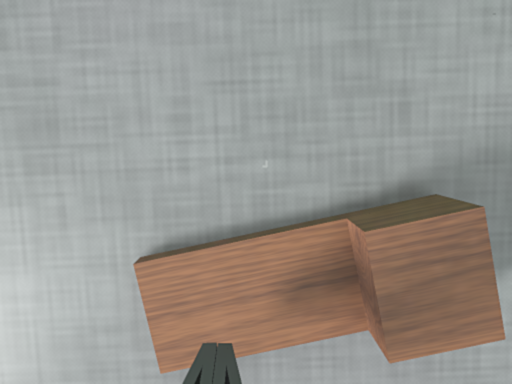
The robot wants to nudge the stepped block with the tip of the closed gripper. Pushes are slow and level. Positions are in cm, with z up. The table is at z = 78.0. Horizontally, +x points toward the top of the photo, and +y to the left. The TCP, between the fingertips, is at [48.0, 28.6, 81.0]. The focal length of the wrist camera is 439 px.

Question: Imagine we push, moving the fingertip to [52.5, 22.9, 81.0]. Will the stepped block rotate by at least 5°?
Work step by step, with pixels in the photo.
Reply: The push goes from [217, 357] to [399, 220].
In the photo, it goes mostly right.
The center of mass is at [350, 279]. Projected to the push's height, it's at [361, 295].
The push's line passes above the center of mass.
Pushing right, above the center of mass, turns it clockwise.
Answer: Yes

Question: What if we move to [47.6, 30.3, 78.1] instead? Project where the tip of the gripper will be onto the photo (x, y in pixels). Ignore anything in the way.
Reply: [181, 332]

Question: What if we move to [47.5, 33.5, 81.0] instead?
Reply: [67, 372]
